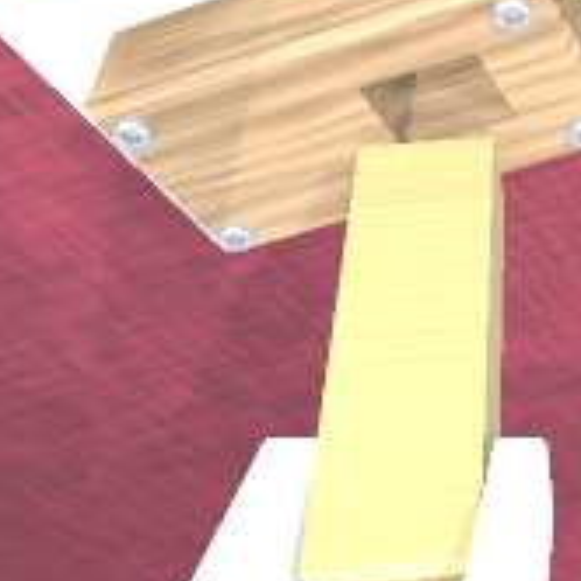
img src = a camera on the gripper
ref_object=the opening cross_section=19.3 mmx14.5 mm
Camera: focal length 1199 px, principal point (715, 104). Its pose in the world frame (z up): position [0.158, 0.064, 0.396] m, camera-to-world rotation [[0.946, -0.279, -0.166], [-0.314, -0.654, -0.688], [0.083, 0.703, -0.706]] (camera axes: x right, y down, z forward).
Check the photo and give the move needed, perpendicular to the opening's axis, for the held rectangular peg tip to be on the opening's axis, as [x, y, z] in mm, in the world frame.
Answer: [1.8, 3.7, 0.0]
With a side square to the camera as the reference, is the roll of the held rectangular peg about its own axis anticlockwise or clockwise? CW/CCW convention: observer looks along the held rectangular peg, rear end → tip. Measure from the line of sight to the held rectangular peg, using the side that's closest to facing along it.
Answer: Anticlockwise
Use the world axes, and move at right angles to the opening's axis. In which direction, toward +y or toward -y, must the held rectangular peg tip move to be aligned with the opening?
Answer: +y
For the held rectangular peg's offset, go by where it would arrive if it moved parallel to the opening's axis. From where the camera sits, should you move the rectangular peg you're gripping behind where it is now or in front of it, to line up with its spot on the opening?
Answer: In front
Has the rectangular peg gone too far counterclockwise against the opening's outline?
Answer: No
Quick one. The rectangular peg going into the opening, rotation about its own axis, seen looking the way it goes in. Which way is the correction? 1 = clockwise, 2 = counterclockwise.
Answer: 2
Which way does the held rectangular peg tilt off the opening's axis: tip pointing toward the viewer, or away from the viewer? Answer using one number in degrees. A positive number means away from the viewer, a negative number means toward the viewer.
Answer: 1
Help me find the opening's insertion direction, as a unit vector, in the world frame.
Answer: [0.00, 0.00, -1.00]
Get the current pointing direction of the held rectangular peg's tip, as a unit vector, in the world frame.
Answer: [-0.03, 0.00, -1.00]
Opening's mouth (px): (439, 103)
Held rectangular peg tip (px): (434, 169)
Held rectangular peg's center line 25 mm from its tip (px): (423, 306)
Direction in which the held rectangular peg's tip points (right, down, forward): [-0.11, -0.70, 0.71]
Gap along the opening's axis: 9.8 mm
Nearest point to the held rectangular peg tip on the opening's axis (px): (433, 150)
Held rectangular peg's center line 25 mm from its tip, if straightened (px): (419, 307)
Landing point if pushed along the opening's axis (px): (439, 122)
